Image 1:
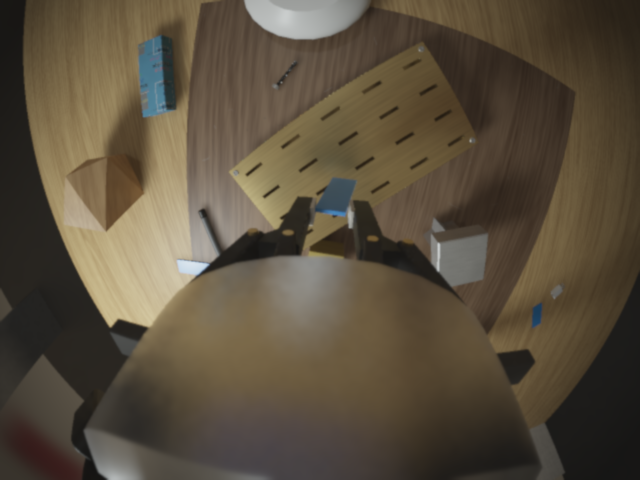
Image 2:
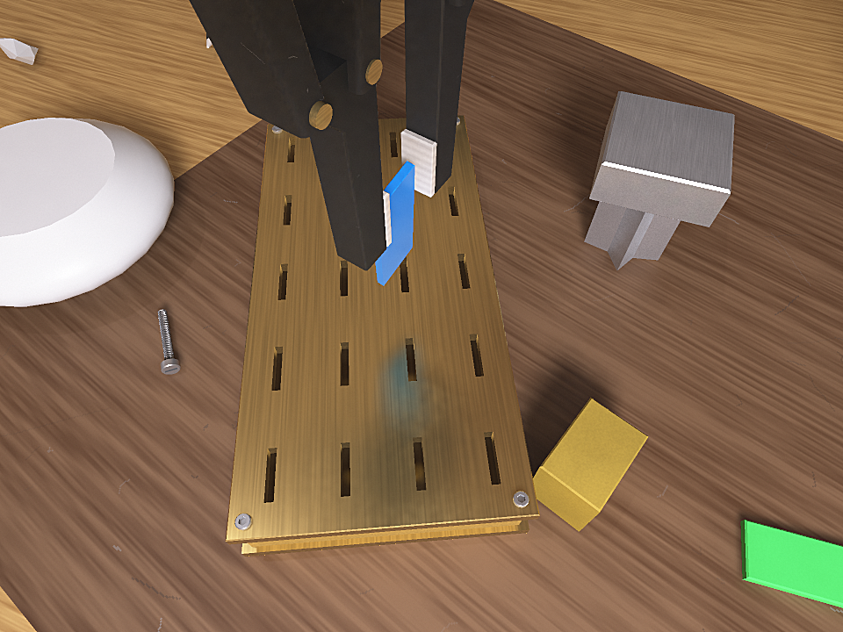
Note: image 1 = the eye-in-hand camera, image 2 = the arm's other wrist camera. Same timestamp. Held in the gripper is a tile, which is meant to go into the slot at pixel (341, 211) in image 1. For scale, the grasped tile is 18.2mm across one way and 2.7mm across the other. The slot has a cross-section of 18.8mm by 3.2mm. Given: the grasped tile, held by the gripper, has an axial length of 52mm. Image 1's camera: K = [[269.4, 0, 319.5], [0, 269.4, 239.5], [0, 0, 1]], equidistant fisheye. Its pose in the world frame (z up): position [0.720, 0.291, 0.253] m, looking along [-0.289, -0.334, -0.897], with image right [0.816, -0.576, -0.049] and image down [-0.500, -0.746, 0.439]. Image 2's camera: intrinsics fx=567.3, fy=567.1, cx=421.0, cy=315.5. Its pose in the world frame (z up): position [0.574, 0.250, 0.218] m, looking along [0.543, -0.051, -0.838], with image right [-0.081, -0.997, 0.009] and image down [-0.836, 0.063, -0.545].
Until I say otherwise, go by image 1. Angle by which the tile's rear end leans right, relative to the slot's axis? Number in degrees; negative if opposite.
-12
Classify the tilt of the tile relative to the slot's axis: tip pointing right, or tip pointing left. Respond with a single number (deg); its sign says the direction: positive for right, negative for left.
12
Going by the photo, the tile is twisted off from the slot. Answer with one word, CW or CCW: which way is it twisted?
CW
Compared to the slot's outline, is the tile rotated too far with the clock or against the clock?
with
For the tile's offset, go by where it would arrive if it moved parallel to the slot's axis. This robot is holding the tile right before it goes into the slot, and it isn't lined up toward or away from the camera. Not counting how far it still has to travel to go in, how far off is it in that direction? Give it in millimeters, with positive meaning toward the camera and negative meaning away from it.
+36.0 mm
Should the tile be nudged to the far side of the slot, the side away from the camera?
Yes
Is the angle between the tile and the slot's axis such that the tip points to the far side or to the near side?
Near side
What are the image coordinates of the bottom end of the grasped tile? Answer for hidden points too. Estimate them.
(344, 180)
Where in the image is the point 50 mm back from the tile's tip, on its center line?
(330, 210)
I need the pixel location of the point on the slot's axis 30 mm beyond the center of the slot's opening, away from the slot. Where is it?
(342, 224)
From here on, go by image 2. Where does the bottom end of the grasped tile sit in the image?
(395, 264)
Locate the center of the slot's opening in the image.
(476, 354)
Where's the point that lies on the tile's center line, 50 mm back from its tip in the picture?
(392, 189)
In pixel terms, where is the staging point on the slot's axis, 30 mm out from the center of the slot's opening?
(484, 311)
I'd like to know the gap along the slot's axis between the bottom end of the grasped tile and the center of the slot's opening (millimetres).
31.6 mm
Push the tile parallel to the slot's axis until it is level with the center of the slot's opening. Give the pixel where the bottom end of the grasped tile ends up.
(397, 313)
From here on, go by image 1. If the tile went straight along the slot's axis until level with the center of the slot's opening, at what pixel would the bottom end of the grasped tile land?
(343, 171)
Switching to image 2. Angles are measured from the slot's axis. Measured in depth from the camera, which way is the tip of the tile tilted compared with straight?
Away from the camera
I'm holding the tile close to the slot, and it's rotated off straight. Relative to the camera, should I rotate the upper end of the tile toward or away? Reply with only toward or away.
away
